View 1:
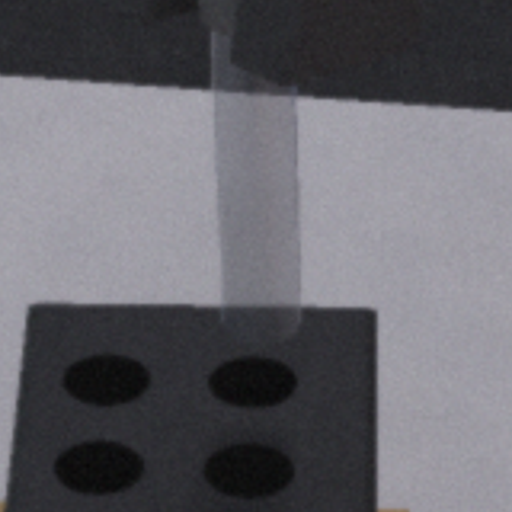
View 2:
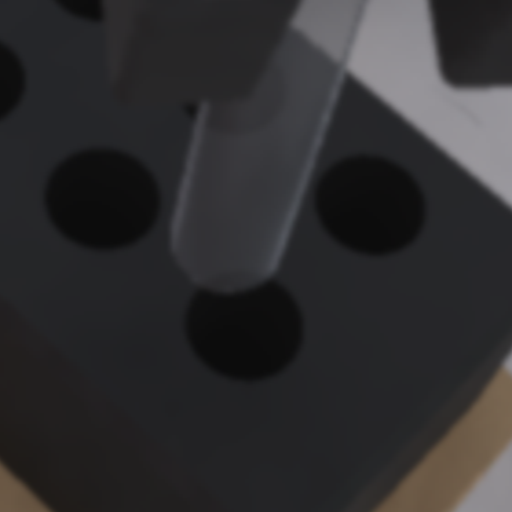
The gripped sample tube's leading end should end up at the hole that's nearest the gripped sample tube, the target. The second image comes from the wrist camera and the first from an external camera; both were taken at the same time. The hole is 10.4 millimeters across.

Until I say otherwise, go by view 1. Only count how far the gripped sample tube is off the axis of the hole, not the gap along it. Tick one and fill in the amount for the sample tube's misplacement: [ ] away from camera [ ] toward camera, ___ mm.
Toward camera, 3.5 mm

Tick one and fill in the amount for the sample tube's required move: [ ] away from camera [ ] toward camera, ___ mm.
Away from camera, 3.5 mm

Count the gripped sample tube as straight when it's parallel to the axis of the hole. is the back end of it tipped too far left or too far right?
left

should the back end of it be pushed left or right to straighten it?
right

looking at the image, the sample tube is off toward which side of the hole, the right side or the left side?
the right side
